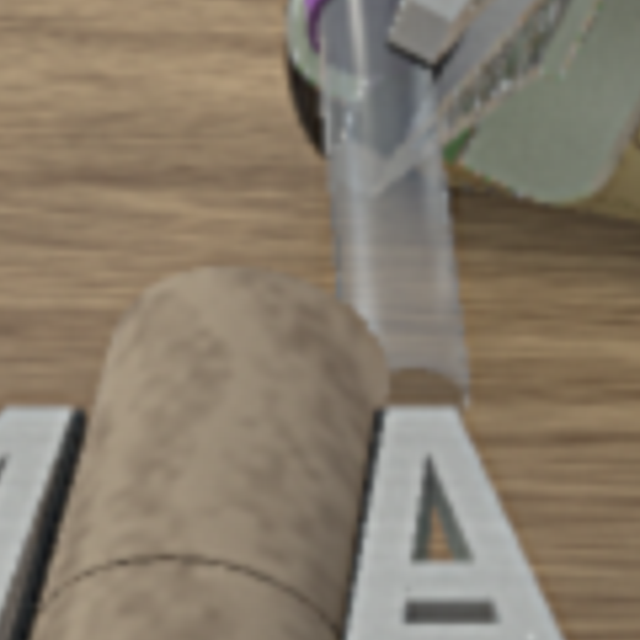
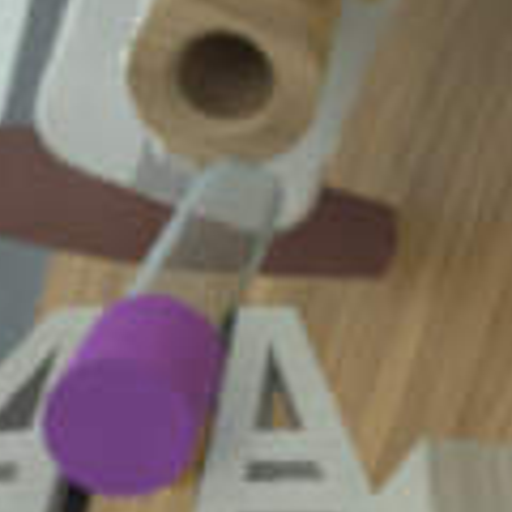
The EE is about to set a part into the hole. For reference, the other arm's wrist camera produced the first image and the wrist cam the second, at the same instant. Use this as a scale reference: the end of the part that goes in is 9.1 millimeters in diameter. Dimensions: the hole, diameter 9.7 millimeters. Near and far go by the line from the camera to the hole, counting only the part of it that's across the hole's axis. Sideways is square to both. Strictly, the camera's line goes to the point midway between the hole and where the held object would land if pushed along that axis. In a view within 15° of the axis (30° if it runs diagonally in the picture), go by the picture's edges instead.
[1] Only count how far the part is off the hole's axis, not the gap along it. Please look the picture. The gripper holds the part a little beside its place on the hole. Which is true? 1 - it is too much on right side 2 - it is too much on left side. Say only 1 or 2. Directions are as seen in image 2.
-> 1

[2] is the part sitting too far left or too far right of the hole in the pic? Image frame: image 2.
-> too far right

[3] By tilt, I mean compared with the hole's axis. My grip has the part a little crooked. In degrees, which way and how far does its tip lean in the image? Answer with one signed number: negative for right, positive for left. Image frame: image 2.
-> -4°

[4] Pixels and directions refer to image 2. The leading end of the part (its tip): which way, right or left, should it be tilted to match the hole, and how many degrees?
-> Left, 4°

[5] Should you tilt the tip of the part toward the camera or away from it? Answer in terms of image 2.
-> toward

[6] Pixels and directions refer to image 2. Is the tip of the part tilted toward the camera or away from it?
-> away

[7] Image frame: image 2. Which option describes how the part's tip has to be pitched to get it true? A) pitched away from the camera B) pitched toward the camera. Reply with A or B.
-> B

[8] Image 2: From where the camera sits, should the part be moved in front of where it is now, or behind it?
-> in front

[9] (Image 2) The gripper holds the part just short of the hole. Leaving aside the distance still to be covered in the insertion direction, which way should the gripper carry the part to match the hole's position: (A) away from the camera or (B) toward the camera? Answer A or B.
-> B
